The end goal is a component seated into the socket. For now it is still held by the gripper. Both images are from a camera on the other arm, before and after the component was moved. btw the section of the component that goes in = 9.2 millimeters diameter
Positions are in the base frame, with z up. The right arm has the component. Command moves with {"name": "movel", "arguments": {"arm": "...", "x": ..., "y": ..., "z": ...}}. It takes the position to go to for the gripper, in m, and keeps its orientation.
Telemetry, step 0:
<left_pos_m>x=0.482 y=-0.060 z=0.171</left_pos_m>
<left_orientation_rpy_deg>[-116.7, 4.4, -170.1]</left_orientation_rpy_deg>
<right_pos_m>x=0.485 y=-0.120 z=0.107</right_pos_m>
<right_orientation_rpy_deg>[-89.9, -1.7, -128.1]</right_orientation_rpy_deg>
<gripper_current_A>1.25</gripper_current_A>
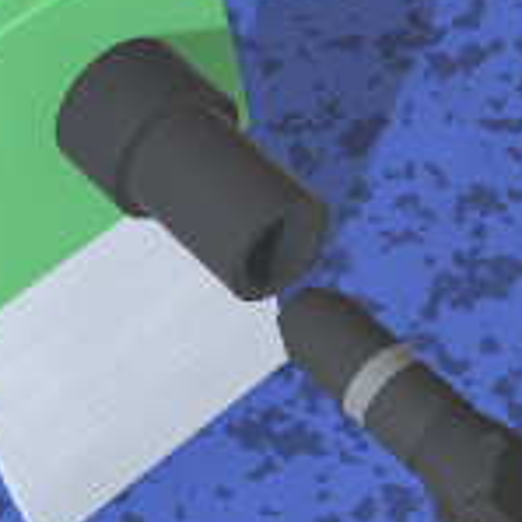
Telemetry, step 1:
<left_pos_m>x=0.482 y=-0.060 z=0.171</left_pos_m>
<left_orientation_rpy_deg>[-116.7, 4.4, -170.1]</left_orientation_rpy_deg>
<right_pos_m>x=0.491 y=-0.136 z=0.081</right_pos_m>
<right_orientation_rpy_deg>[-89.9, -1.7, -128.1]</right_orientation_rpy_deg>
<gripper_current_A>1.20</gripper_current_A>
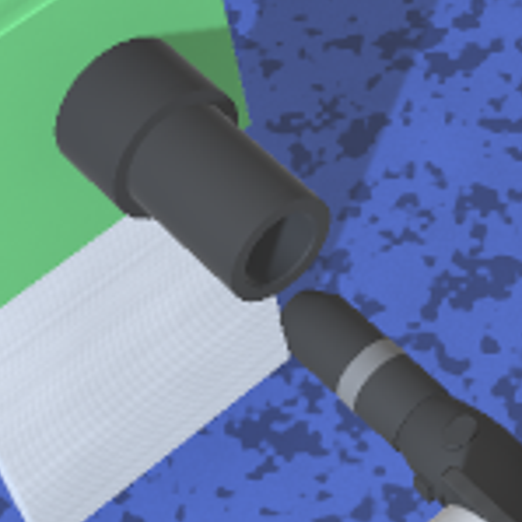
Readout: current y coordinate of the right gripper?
-0.136

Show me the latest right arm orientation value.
[-89.9, -1.7, -128.1]

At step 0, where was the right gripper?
x=0.485 y=-0.120 z=0.107

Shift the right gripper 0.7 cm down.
{"name": "movel", "arguments": {"arm": "right", "x": 0.491, "y": -0.136, "z": 0.074}}
